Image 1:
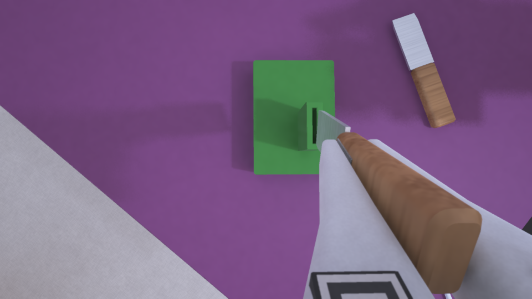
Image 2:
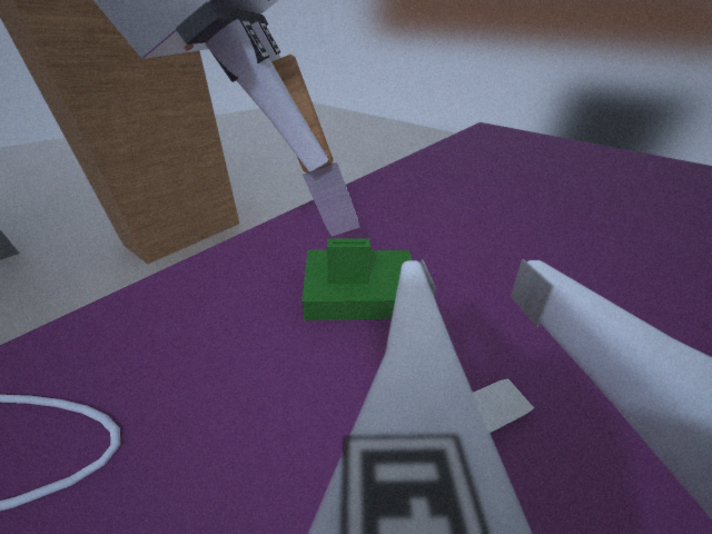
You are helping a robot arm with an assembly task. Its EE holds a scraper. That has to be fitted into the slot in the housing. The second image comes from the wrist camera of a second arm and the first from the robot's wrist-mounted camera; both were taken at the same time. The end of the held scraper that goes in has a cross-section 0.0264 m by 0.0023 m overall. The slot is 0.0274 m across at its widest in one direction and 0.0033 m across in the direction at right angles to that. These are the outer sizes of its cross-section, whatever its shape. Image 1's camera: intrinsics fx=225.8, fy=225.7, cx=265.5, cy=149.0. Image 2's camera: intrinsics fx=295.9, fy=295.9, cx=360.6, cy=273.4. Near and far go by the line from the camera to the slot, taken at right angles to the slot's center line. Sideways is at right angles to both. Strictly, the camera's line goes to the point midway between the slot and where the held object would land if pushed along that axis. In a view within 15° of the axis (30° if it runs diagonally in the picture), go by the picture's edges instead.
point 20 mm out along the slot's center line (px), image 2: (349, 221)
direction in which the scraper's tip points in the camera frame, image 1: [-0.01, -0.32, 0.95]
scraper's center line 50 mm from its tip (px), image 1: (341, 150)
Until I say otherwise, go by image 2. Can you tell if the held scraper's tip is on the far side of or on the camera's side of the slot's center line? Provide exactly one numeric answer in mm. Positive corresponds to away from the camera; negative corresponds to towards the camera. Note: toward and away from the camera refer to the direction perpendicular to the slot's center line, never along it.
0
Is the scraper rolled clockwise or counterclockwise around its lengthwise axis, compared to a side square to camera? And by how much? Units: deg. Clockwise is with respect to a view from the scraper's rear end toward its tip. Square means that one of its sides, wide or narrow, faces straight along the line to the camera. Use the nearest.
clockwise, 10 degrees
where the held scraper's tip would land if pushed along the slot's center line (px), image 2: (345, 242)
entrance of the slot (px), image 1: (314, 125)
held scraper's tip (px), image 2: (345, 231)
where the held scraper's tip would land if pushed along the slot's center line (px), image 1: (314, 129)
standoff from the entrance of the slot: 11 mm
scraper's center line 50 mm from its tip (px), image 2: (322, 175)
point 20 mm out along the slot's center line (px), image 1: (321, 121)
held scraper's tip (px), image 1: (318, 127)
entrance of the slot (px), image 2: (348, 242)
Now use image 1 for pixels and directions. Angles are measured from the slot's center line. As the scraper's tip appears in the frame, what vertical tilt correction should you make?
Tip tilted down
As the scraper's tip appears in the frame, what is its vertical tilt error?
Tip tilted up
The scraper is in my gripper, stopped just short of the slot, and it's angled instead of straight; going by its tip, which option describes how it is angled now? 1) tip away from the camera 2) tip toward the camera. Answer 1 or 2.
1
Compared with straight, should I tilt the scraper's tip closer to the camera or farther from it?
Closer to the camera.
